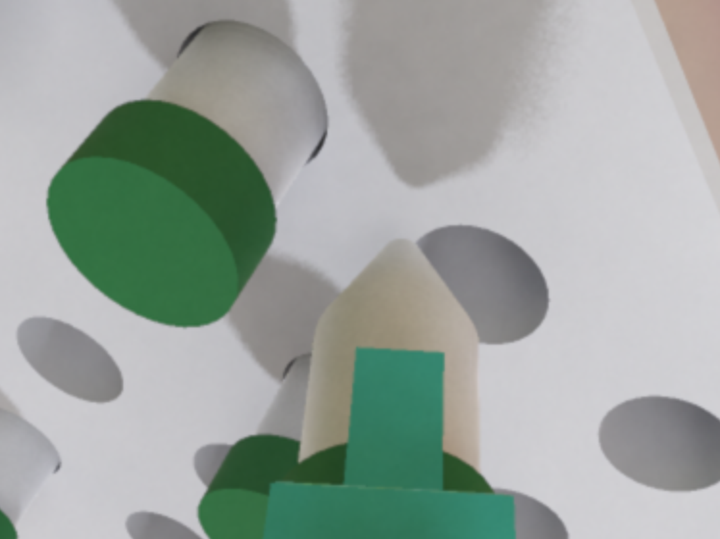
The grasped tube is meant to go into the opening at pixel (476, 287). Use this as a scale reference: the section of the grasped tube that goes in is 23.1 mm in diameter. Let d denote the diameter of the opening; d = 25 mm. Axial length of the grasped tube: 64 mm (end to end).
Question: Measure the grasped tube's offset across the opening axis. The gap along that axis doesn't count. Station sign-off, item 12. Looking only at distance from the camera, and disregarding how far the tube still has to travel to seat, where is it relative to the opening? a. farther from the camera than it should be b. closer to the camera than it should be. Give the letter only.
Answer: b

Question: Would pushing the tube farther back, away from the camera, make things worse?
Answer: No

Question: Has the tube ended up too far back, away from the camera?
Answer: No

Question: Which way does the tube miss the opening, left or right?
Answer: left

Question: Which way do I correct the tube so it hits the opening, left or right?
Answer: right

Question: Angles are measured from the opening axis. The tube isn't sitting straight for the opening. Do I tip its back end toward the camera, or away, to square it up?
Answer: Away

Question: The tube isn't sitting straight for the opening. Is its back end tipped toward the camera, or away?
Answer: Toward

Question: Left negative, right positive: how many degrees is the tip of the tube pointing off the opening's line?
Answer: -16°

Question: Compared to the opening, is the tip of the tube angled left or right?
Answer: Left.
